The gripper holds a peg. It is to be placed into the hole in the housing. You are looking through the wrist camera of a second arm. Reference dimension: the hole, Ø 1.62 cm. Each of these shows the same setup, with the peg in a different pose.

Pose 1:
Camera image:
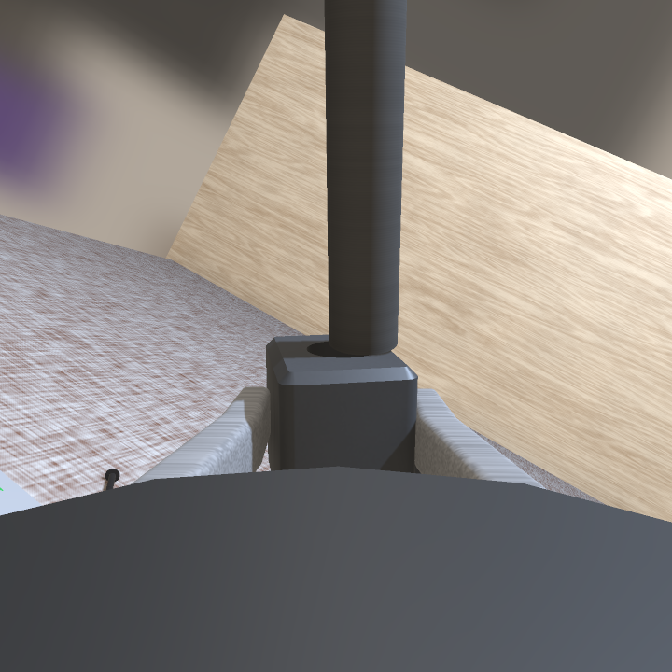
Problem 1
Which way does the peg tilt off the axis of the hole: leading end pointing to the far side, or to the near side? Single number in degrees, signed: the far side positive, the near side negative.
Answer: 8
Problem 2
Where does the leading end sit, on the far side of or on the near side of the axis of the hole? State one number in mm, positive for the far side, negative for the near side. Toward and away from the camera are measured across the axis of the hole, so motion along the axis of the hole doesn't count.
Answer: 1.3
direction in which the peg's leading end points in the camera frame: [0.01, 0.94, 0.35]

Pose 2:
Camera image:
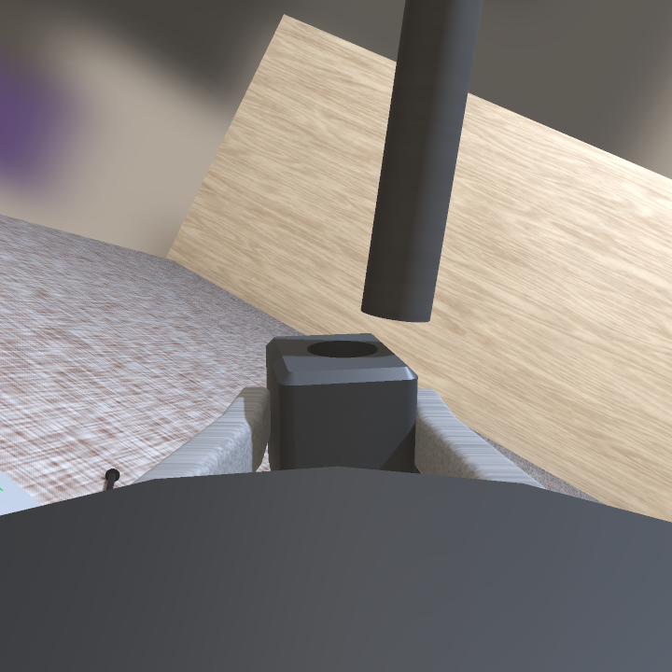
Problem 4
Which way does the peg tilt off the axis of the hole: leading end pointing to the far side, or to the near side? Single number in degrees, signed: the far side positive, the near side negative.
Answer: -2
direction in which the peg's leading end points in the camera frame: [-0.13, 0.97, 0.19]
